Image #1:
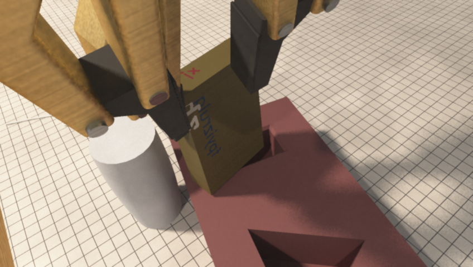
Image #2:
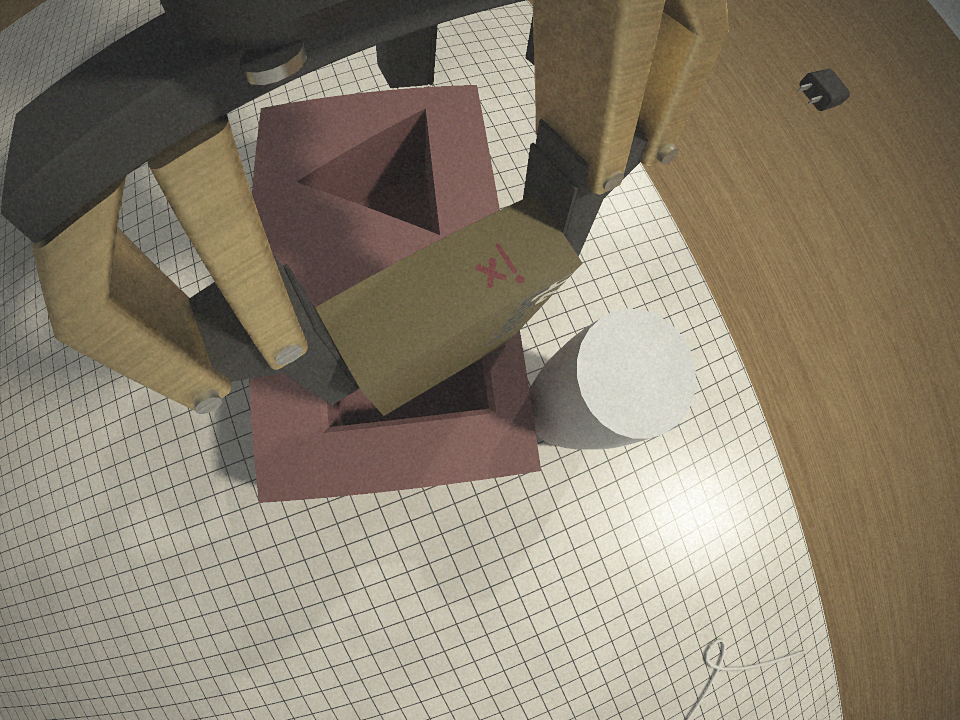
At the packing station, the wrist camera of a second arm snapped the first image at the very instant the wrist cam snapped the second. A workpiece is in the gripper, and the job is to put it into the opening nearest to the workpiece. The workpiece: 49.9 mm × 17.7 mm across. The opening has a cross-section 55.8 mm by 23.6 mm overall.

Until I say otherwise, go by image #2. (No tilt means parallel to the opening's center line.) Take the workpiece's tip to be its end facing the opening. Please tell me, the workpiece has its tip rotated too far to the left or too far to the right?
Too far to the left.

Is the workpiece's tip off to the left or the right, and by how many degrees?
The left, 2°

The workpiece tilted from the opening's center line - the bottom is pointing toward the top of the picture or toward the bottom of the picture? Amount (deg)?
2° up

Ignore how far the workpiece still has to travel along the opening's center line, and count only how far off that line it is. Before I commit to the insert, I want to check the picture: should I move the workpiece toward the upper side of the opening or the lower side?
Move it toward the lower side in the picture.

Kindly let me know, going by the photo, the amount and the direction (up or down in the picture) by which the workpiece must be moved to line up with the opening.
Down, 9.3 mm

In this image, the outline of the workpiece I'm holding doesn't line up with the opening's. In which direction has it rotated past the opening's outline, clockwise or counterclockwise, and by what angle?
Counterclockwise, 24°.

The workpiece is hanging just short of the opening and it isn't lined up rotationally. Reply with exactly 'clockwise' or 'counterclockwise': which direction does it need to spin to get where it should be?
clockwise

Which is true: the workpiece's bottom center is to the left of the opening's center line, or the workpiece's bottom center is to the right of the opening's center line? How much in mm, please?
9.8 mm right

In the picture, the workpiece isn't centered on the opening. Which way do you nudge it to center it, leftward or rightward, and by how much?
Leftward, 9.8 mm
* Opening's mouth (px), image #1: (240, 151)
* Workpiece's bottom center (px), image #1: (229, 163)
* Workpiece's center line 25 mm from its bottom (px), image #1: (223, 137)
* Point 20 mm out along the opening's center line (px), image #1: (238, 131)
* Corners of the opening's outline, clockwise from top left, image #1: (197, 152), (268, 126), (284, 149), (207, 178)
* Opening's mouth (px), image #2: (404, 383)
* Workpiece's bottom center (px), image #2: (433, 356)
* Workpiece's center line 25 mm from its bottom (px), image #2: (437, 340)
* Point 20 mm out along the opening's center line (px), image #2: (401, 372)
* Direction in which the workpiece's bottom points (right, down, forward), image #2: [-0.15, 0.16, 0.98]
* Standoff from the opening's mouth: 2.0 mm
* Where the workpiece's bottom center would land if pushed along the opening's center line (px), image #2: (433, 357)
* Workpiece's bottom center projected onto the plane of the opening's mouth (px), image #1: (229, 164)

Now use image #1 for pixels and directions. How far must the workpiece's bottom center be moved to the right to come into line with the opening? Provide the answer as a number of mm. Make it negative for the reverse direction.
8.3

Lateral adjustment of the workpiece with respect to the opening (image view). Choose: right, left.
Right
